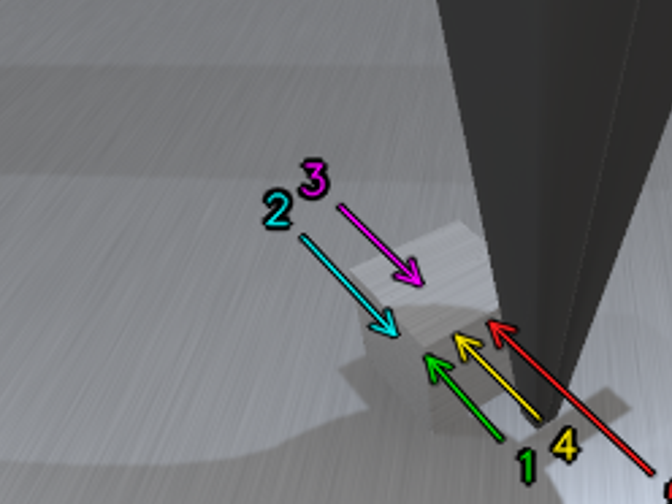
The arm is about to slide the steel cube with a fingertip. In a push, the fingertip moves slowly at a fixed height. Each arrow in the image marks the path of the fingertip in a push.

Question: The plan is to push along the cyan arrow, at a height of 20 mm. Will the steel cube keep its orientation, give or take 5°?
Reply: No
